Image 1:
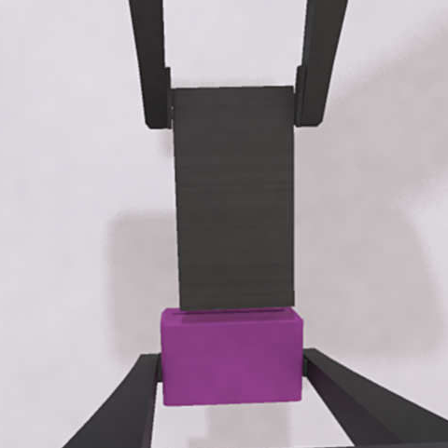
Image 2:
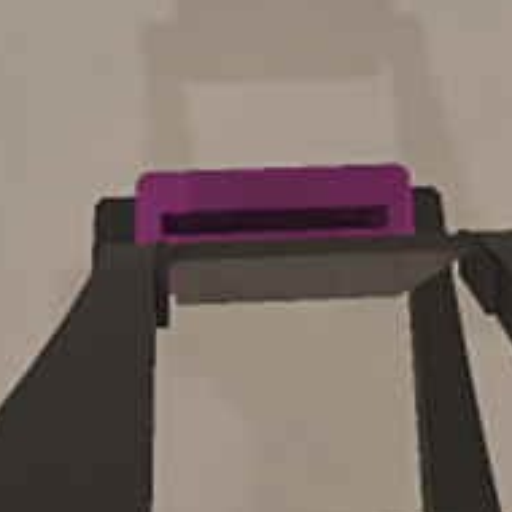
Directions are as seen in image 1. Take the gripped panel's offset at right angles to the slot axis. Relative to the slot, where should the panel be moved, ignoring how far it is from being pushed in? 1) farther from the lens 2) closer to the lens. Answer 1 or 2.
1
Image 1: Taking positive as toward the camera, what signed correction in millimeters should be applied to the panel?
-13 mm
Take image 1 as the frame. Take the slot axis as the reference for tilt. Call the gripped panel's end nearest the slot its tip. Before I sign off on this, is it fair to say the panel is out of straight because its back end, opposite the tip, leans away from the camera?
Yes
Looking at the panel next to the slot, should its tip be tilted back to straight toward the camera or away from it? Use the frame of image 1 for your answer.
Its tip should be tilted back away from the camera.
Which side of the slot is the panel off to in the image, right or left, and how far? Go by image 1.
Right, 3 mm
